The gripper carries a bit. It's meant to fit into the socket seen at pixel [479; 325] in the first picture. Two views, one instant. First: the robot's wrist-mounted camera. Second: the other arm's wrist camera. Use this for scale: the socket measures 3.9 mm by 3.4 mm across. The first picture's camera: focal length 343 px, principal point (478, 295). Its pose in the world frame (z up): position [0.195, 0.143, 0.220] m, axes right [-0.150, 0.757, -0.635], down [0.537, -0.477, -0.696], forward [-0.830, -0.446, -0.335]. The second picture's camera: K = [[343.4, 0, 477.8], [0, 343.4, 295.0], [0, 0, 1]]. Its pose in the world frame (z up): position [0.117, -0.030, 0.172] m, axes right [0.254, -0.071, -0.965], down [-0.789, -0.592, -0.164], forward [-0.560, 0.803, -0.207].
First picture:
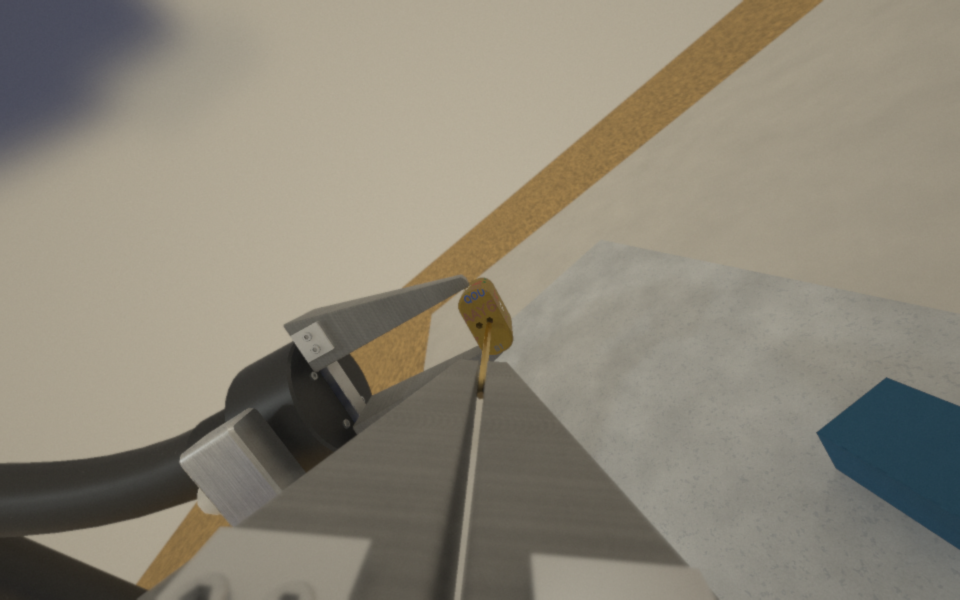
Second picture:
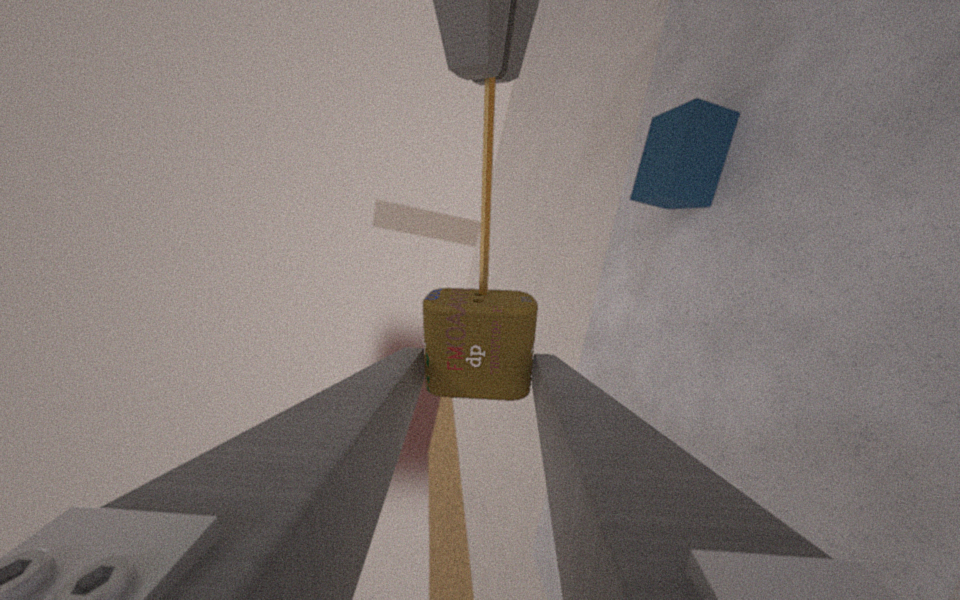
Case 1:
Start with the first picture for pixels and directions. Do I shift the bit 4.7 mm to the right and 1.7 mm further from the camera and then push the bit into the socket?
No. That move goes the wrong way. Turn the bit 11.3° anticlockwise, as seen from its tail end. Shift the bit 4.7 mm to the left and 1.7 mm further from the camera. Then slide it straight in.
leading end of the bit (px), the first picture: (488, 324)
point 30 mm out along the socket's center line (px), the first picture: (475, 347)
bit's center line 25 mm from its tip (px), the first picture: (486, 342)
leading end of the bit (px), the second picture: (483, 293)
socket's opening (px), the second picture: (478, 301)
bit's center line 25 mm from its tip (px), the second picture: (485, 216)
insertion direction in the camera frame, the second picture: [-0.03, 0.94, 0.35]
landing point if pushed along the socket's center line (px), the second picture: (483, 295)
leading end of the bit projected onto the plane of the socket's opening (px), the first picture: (488, 323)
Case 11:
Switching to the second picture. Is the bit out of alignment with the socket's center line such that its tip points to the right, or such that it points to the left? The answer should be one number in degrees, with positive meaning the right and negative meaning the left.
0.0
